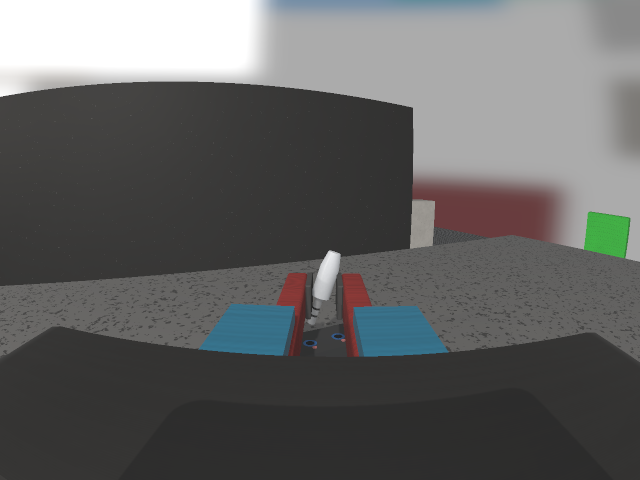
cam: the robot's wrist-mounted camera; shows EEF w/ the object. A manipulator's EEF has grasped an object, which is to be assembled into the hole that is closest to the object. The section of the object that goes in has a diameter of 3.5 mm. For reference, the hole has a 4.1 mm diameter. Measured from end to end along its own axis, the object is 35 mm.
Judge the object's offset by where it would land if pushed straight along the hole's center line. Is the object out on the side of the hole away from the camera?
Yes

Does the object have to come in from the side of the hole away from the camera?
Yes

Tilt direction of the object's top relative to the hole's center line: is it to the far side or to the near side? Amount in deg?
far side, 4°

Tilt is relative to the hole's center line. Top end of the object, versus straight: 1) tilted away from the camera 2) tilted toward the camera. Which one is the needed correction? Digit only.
2
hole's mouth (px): (310, 343)
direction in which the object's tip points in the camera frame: [-0.31, 0.95, 0.09]
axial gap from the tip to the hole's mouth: 9.2 mm
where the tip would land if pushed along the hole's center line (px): (310, 341)
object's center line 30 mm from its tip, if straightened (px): (310, 261)
